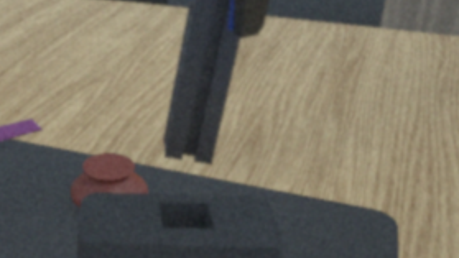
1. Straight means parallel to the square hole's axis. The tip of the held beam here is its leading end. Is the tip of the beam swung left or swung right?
It's swung left.
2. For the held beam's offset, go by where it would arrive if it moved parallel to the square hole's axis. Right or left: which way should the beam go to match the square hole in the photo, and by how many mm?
Right, 1 mm
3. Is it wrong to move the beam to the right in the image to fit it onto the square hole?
No
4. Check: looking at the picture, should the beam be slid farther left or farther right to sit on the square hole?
Farther right
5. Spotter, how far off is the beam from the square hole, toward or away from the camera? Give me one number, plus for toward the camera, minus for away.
-9 mm
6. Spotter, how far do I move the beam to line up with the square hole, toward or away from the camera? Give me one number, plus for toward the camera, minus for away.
+9 mm
